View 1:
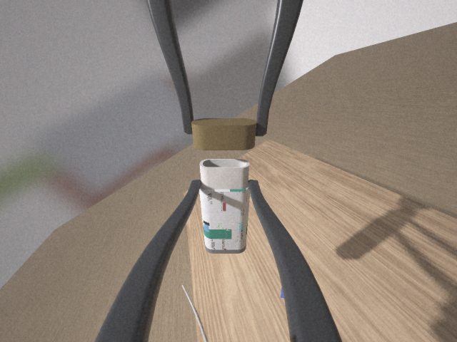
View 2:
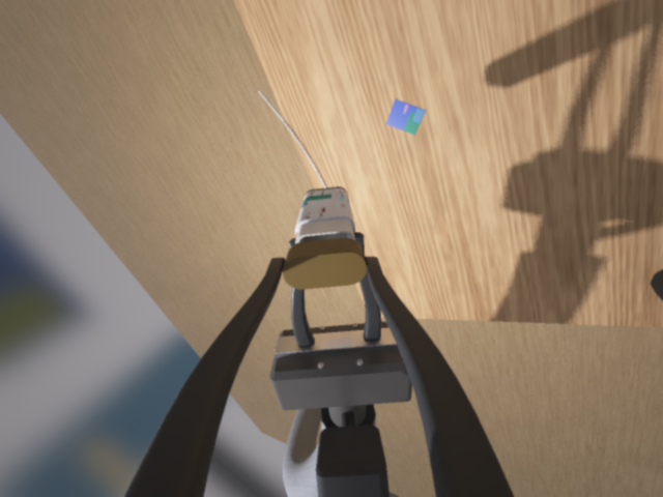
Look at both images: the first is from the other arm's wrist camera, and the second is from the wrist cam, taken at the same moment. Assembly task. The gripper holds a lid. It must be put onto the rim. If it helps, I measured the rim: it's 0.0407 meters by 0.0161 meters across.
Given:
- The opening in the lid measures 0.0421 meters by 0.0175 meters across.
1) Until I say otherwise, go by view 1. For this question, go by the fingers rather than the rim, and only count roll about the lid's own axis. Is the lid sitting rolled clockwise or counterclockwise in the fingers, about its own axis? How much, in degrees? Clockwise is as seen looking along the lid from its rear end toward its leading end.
5° counterclockwise
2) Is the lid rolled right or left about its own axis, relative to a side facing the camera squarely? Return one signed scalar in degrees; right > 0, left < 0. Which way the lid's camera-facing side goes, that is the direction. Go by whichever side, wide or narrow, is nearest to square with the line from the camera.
-1
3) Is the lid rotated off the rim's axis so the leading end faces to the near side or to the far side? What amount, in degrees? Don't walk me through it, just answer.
0°
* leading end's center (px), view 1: (224, 144)
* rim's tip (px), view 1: (224, 163)
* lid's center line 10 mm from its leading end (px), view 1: (224, 132)
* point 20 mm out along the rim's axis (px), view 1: (224, 139)
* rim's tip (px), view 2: (325, 243)
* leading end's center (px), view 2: (324, 255)
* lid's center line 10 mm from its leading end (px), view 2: (324, 264)
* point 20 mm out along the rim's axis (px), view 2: (324, 259)
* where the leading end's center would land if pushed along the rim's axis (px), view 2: (325, 243)
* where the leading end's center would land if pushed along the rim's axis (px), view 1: (224, 163)
